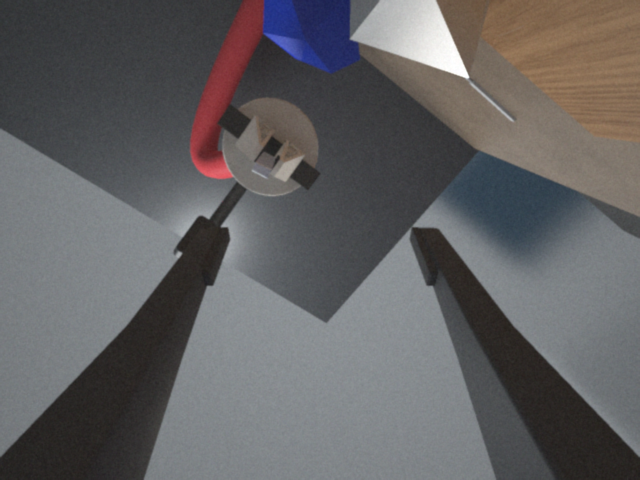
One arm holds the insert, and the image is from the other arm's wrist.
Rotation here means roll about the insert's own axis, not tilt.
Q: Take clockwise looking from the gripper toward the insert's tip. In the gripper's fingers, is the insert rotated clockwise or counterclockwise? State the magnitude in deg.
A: Clockwise, 9°
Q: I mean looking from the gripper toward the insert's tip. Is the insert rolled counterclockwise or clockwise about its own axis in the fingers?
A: Clockwise
